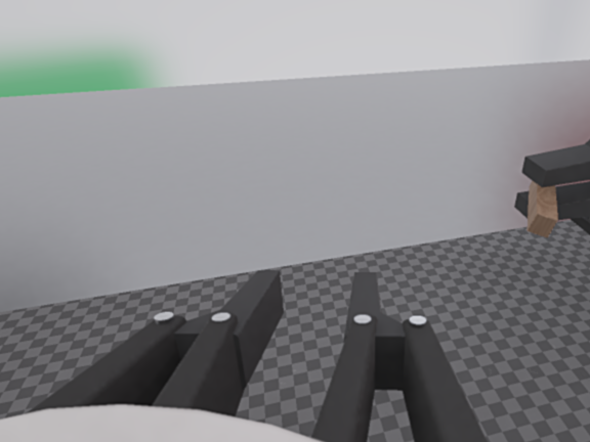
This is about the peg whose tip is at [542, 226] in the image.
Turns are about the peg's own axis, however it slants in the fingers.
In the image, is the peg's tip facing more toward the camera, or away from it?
toward

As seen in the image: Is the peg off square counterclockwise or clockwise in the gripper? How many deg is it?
clockwise, 13°

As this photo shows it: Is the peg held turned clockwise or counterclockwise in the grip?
clockwise
